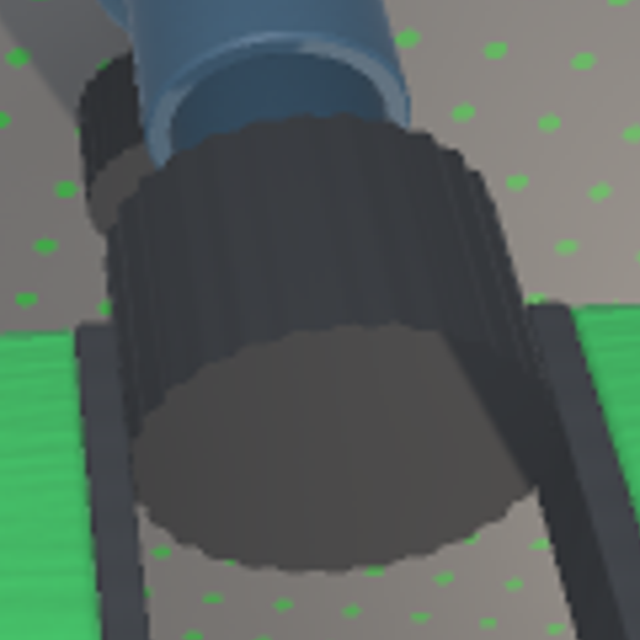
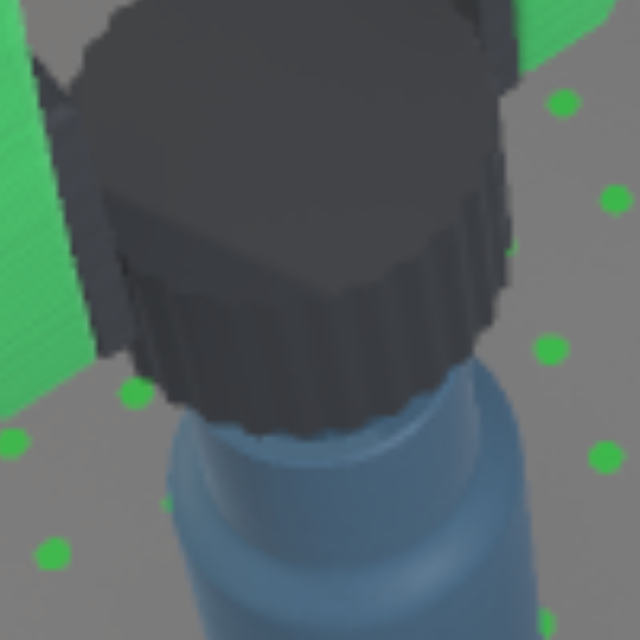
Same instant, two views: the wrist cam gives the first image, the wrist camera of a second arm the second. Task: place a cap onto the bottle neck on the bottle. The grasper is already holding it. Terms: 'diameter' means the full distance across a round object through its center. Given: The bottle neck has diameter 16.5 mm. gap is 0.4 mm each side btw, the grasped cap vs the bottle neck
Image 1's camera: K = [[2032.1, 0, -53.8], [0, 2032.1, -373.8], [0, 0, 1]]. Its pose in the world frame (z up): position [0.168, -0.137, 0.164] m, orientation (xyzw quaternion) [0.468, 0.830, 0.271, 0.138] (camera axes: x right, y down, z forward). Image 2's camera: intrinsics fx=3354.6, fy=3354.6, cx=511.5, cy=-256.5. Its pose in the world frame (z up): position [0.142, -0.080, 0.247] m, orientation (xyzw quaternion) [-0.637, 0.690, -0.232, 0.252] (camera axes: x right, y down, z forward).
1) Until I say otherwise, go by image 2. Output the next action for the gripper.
It's lined up and straight, so slide it straight on.
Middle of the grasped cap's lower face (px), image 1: [299, 245]
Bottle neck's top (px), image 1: [278, 128]
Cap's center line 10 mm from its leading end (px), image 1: [330, 396]
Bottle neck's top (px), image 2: [319, 334]
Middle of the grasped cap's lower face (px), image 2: [305, 251]
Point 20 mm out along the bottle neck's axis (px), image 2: [282, 140]
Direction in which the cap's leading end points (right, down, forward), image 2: [0.05, 0.64, 0.77]
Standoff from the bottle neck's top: 0.9 cm
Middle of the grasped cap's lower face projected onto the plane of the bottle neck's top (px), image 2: [320, 331]
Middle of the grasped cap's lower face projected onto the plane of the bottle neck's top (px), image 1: [276, 129]
